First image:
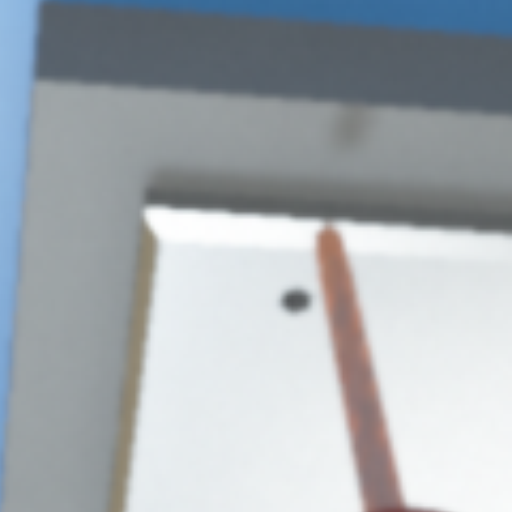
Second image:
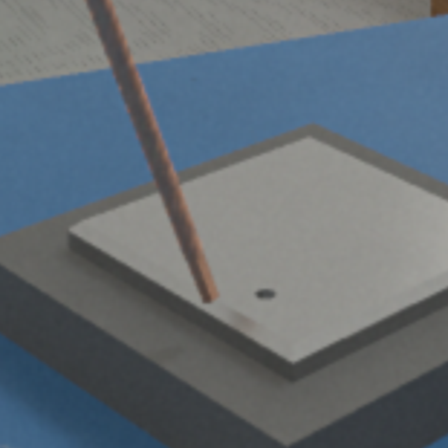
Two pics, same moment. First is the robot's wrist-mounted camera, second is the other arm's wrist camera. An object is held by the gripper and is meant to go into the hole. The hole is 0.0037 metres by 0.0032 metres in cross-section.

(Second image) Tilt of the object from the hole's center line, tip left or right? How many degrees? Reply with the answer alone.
right, 13°
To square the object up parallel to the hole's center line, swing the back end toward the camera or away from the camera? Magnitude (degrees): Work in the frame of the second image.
away, 16°
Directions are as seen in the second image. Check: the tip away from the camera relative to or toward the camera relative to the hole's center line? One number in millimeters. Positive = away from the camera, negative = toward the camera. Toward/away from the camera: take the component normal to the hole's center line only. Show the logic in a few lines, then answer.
The second image: tip at (210, 297), hole at (265, 294)
The first image: tip at (328, 239), hole at (296, 301)
Let g be the gap along the axis, d the offset away from the second image's camera, and s the offset to the right in the second image
s ≈ -8.9 mm
In the second image it looks -0.4 mm out along the axis: 0.86 g + 0.5 d + 0.01 s = -0.4
In the first image it looks 3.7 mm across the axis (right is positive): 0.61 d - 0.79 s = 3.7
Solving: g = 2.8 mm, d = -5.5 mm
Final answer: -5.5
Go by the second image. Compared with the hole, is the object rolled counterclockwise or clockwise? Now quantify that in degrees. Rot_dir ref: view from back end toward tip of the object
Unclear from this view: probably between 19° clockwise and 18° counterclockwise. I'd look again from closer, or from another side.
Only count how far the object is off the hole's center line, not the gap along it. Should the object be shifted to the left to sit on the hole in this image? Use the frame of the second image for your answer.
No
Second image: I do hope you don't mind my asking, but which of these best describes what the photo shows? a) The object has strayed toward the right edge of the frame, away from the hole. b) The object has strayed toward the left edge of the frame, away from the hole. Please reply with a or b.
b
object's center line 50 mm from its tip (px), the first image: (367, 425)
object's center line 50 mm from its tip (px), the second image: (118, 53)
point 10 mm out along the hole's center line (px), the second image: (265, 240)
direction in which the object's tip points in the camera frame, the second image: [0.14, 0.69, 0.71]
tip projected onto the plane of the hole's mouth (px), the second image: (210, 312)
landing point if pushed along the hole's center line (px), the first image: (326, 221)
